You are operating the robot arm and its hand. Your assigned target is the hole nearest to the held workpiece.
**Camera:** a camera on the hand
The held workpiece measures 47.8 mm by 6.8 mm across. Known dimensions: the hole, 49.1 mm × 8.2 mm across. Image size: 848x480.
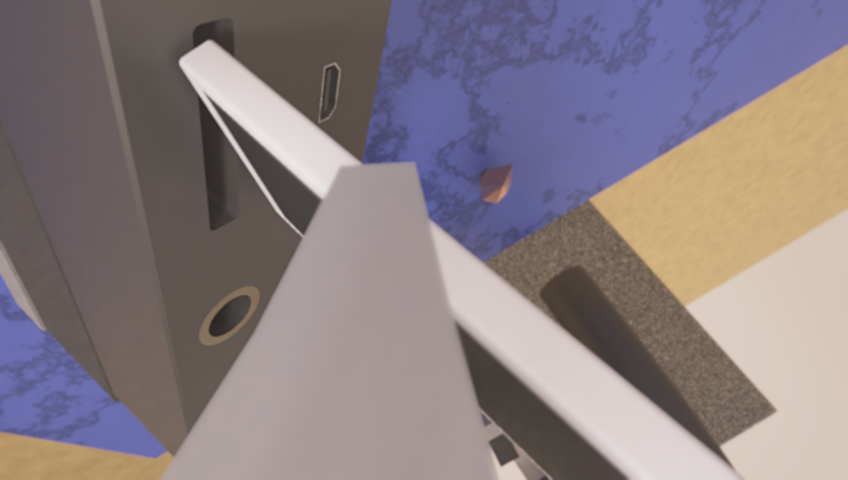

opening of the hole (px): (220, 139)
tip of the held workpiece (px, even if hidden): (249, 141)
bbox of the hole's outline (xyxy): [191, 15, 239, 233]
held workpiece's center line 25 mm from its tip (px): (326, 211)
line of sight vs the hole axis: 51 degrees
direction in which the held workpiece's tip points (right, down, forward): [-0.70, -0.59, 0.40]
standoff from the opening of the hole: 3 mm
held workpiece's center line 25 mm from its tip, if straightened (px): (339, 207)
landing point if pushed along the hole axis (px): (238, 132)

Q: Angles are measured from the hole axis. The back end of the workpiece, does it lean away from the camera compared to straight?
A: No

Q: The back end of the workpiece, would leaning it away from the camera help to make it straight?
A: Yes

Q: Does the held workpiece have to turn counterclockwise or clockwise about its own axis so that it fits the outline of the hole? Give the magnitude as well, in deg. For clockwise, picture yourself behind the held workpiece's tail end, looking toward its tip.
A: clockwise, 24 degrees

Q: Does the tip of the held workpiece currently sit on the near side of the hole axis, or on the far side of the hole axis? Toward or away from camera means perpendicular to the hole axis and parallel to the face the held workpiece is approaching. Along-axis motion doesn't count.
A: far side

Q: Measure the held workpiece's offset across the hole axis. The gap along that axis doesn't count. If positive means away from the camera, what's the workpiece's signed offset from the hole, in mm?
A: +3 mm

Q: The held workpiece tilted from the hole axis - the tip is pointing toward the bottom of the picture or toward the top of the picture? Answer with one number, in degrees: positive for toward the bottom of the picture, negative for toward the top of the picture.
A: -5

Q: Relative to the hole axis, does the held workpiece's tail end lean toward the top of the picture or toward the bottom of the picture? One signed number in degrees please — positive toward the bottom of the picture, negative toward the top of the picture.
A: 5
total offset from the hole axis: 4 mm
